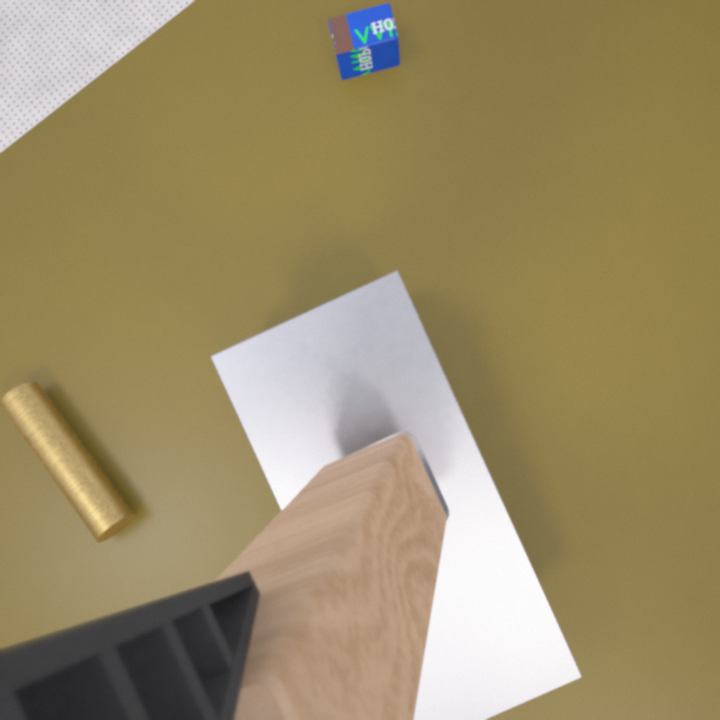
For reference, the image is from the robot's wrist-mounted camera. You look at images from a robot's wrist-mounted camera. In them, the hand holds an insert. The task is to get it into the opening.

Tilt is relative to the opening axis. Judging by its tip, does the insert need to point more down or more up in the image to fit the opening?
down

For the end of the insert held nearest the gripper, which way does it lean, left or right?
left

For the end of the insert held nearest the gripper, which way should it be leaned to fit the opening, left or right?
right

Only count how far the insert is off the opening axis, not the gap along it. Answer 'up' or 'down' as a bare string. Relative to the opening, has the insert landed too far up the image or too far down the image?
up

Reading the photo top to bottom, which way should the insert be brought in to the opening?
Toward the bottom
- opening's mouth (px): (385, 494)
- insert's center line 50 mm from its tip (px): (350, 558)
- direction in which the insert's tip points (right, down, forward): [0.19, -0.10, 0.98]
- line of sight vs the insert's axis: 19.1°

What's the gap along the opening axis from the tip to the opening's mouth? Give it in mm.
Can't tell exactly when looking along the axis: about 5 to 28 mm. A look from the side would help.
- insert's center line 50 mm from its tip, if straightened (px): (387, 544)
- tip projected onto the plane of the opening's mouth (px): (381, 480)
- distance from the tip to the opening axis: 4.8 mm
